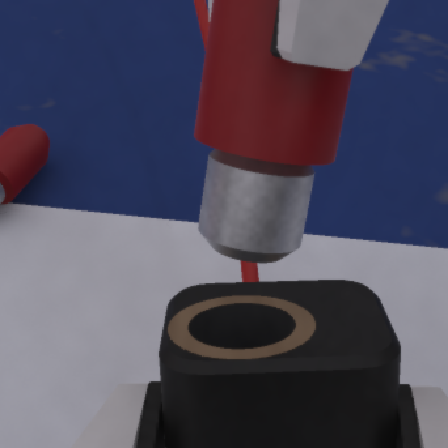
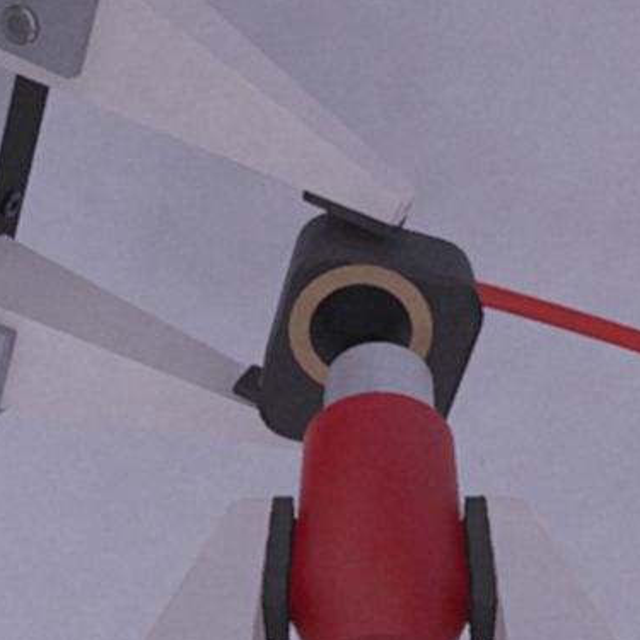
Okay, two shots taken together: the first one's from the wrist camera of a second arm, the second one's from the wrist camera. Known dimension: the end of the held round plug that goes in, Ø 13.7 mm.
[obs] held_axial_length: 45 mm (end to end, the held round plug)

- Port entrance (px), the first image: (242, 324)
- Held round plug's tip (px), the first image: (247, 250)
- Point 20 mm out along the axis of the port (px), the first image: (237, 179)
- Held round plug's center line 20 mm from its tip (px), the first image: (273, 99)
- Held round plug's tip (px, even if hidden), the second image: (378, 375)
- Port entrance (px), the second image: (360, 331)
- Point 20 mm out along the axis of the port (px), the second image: (362, 404)
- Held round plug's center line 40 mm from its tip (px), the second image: (379, 633)
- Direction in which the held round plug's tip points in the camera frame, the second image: [0.00, -0.59, 0.81]
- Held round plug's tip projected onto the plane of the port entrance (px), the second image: (376, 342)
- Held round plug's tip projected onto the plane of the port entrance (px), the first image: (249, 316)
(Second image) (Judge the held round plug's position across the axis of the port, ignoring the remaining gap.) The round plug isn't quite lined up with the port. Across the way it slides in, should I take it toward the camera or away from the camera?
toward
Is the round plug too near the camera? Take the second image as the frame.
No
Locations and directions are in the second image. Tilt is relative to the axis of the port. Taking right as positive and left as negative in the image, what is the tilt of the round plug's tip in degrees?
2°
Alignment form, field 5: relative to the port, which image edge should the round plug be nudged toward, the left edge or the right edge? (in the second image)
Left edge
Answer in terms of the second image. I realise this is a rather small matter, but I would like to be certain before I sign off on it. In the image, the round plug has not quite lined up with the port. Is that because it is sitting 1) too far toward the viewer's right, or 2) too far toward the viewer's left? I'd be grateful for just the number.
1
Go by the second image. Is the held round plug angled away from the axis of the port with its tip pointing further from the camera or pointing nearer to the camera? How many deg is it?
Nearer, 11 degrees
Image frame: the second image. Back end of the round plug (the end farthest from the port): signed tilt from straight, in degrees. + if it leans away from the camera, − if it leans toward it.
11°
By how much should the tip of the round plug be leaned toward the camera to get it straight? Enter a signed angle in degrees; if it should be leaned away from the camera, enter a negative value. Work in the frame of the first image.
-2°
